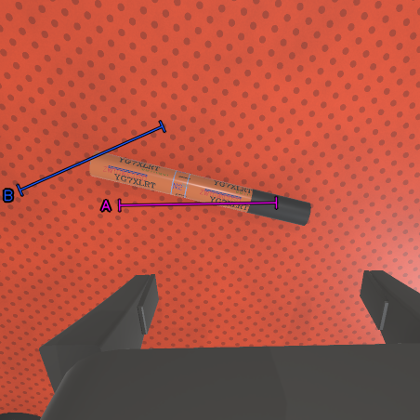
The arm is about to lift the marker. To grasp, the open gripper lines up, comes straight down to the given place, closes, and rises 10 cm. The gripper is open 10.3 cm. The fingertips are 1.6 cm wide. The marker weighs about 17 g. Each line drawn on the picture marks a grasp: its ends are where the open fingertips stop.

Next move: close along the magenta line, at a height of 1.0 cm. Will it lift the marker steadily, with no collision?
No.
